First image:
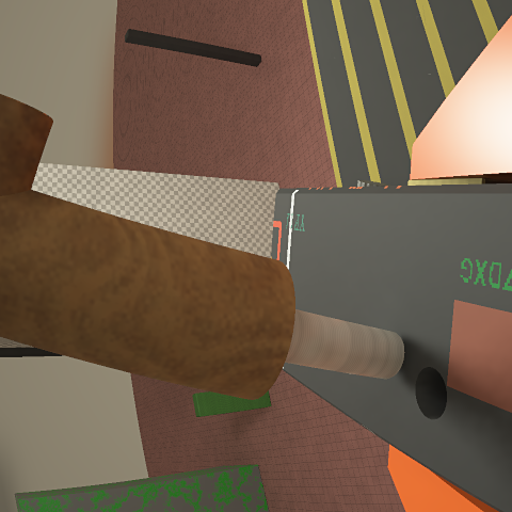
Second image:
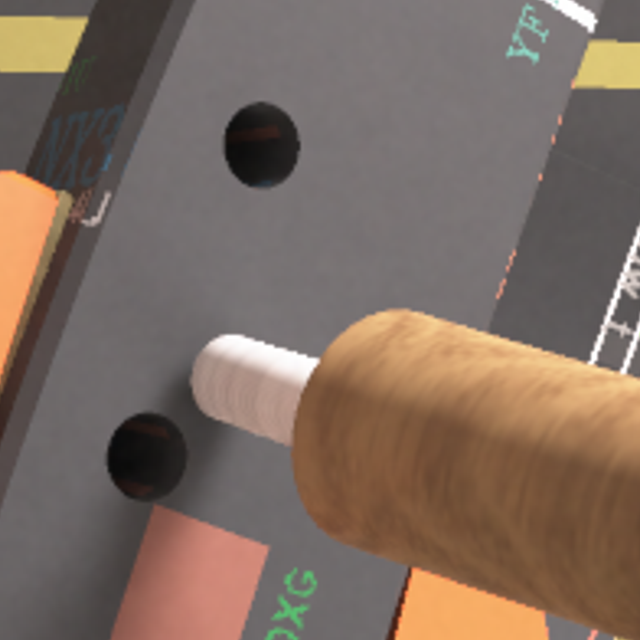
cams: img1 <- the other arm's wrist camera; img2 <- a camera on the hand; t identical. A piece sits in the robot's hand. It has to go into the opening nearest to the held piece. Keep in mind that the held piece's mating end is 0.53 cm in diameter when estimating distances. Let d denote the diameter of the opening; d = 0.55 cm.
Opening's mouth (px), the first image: [430, 393]
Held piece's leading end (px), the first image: [389, 355]
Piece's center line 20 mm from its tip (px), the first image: [217, 319]
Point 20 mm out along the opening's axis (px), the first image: [238, 410]
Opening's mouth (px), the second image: [147, 457]
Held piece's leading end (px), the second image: [224, 376]
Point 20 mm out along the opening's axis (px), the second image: [295, 493]
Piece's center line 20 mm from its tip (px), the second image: [438, 447]
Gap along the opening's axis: 1 mm
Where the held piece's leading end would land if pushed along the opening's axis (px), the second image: [216, 375]
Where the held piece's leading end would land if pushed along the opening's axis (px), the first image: [398, 354]
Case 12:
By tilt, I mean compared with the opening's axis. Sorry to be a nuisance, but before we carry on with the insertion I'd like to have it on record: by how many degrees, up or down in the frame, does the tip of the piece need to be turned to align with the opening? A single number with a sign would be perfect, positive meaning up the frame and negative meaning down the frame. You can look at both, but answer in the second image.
-6°
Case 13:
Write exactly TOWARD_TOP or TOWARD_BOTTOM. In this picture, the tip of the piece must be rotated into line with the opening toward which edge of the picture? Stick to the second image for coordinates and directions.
TOWARD_BOTTOM
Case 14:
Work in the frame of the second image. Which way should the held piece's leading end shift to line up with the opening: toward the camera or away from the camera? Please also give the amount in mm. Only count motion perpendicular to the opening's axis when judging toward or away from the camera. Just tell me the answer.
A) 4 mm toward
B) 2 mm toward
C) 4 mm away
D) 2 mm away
A
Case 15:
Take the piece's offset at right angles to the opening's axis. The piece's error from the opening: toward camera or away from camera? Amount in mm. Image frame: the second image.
Away from camera, 4 mm.
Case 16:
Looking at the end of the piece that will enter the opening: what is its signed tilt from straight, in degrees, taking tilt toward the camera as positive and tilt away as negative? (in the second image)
12°
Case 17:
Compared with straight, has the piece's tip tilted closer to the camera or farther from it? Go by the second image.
Closer to the camera.
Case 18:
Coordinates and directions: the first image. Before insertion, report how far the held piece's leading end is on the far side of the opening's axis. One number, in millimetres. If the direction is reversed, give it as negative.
5
